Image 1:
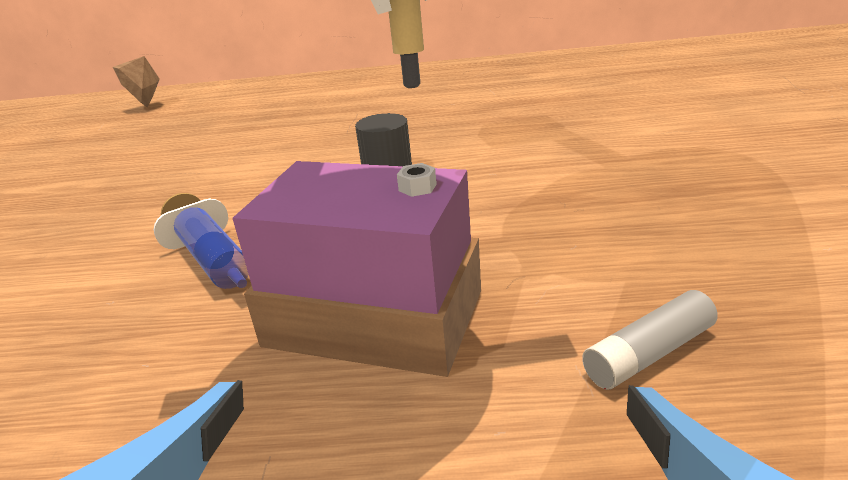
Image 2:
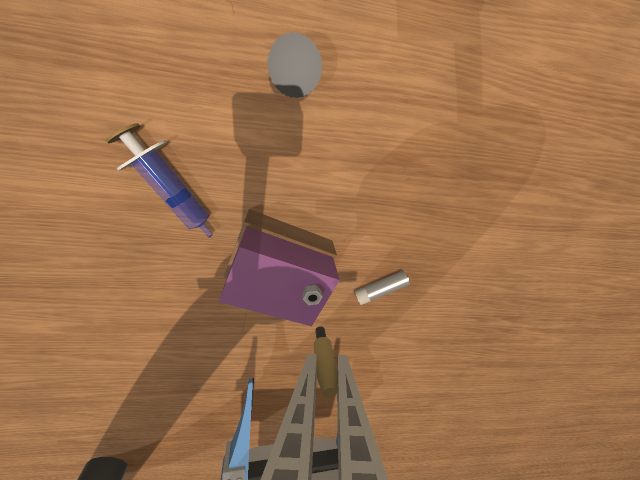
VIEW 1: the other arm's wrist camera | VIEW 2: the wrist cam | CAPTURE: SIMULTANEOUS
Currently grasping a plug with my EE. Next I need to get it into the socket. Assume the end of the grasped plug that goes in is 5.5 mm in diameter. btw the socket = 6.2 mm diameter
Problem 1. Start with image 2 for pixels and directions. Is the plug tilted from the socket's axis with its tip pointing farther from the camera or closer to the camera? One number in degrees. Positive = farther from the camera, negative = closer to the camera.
+4

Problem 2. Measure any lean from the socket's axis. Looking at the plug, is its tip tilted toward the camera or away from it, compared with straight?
away
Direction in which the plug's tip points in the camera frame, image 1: [0.09, 0.89, 0.46]

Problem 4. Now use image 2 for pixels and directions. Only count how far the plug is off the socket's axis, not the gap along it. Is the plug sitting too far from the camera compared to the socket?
No

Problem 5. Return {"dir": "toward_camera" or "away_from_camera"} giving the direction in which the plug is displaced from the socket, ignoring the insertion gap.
{"dir": "toward_camera"}
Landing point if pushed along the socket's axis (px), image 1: (420, 168)
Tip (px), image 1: (412, 86)
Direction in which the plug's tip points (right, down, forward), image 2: [-0.11, -0.40, 0.91]
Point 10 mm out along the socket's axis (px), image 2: (314, 308)
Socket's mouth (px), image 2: (312, 298)
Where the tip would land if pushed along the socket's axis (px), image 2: (315, 296)
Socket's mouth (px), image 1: (416, 171)
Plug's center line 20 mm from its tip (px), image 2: (324, 357)
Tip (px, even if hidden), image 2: (319, 329)
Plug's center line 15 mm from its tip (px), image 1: (407, 37)

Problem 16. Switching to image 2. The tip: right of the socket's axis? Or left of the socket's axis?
Right
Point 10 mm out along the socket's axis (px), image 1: (413, 143)
